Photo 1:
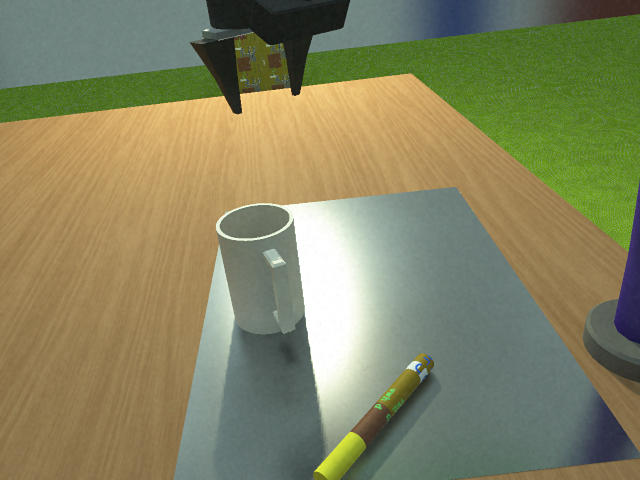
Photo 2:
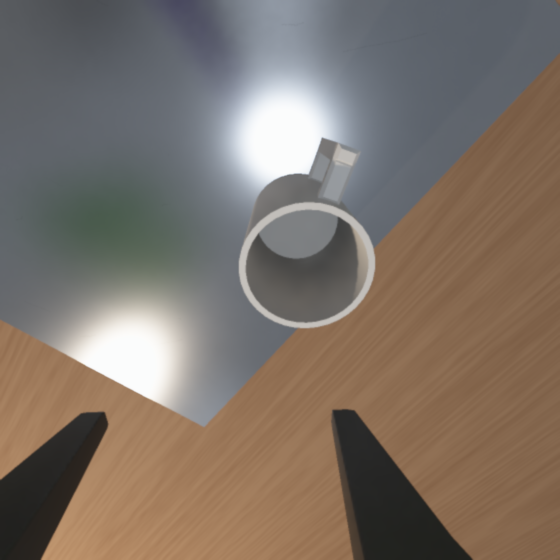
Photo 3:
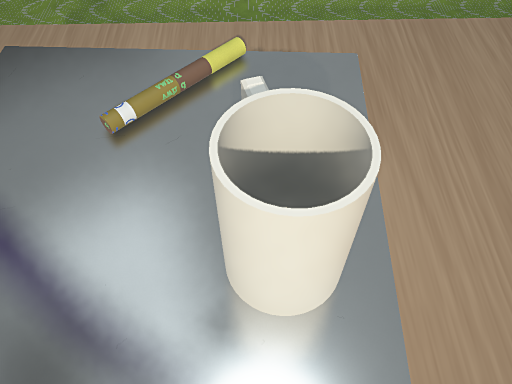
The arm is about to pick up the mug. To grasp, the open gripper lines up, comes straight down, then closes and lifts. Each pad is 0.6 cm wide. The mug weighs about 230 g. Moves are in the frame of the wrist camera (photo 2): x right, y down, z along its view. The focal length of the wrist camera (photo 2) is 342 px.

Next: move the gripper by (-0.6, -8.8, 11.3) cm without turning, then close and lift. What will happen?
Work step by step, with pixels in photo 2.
Open fingertips: (193, 189) and (291, 188)
Their height above the table: 6.7 cm
Way in: a finger hits the mug at (295, 207).
Answer: A finger hits the mug on the way in.

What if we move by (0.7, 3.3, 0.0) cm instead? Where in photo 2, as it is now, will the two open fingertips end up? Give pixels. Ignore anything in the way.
(134, 549) and (359, 546)

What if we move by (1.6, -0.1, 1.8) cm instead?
(188, 391) and (375, 389)

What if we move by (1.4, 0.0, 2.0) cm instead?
(182, 392) and (366, 391)

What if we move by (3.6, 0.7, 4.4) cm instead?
(259, 391) and (407, 389)

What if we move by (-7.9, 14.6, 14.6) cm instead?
(99, 545) and (182, 544)

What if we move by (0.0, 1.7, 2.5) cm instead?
(145, 441) and (320, 439)
